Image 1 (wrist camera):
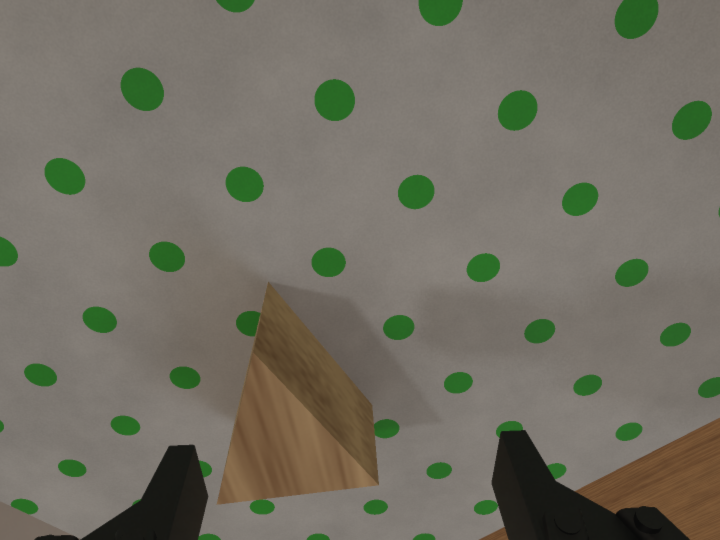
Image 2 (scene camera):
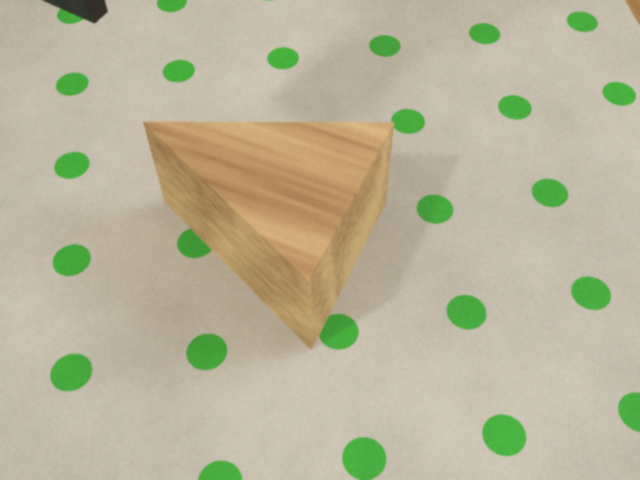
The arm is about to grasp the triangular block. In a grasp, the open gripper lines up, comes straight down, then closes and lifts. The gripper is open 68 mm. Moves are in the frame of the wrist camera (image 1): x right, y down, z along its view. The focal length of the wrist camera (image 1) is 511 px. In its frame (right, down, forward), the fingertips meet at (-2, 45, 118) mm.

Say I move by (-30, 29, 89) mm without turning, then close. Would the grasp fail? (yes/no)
yes
